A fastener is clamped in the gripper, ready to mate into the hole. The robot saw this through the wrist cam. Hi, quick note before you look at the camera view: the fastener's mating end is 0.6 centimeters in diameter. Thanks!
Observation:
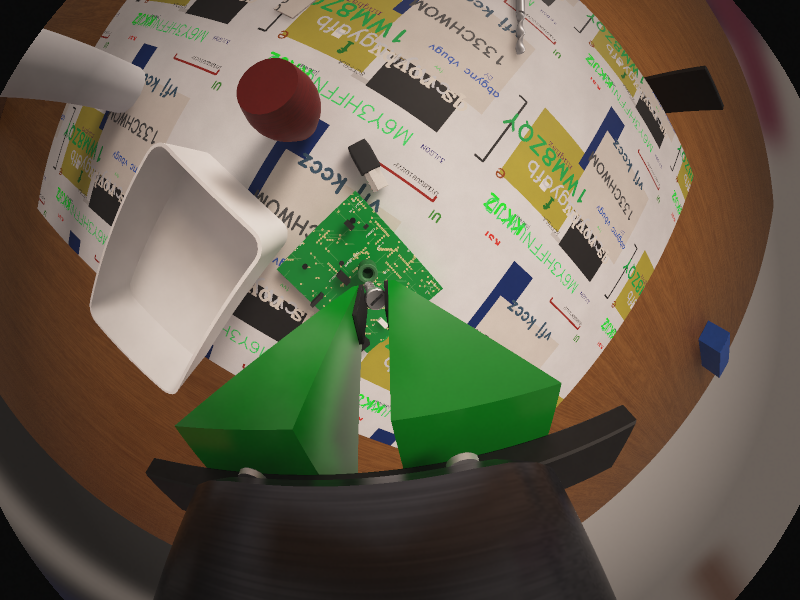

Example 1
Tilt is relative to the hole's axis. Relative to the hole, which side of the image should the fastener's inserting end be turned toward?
Right

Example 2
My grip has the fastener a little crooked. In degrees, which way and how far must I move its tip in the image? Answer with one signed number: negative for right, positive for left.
-7°

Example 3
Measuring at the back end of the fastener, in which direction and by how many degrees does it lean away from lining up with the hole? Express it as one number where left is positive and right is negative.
-7°
